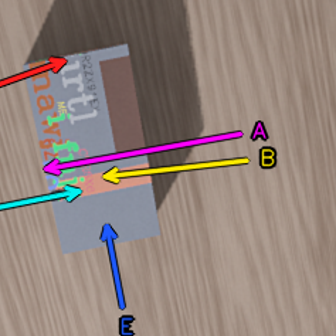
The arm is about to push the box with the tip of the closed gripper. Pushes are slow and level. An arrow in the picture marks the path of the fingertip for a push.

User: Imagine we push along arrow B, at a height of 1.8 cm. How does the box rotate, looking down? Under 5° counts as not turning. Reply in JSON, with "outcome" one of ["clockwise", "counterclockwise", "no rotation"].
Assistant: {"outcome": "clockwise"}
